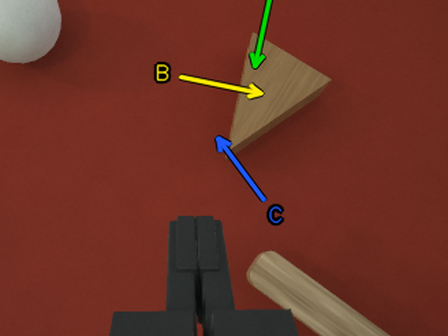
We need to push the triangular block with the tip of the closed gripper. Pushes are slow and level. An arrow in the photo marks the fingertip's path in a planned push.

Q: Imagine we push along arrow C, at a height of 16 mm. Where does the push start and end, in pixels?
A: From (263, 199) to (218, 138)

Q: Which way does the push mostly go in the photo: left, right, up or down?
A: up

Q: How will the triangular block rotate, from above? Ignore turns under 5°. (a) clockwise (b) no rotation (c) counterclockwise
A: a
